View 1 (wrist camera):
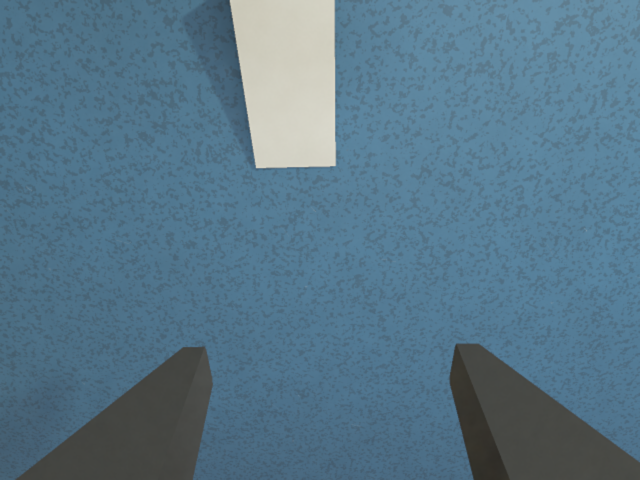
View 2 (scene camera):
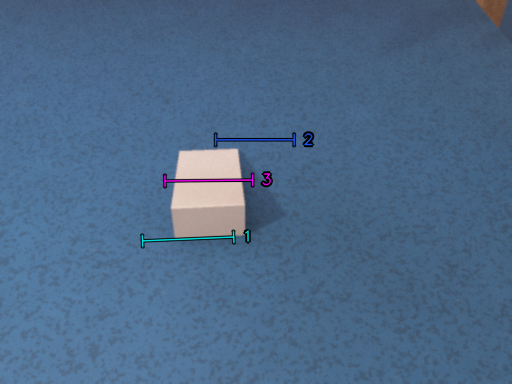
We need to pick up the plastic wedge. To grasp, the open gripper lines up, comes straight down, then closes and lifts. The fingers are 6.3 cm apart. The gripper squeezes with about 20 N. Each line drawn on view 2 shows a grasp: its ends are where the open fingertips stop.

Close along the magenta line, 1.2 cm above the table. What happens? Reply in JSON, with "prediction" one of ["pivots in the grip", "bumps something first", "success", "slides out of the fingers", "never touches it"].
{"prediction": "success"}
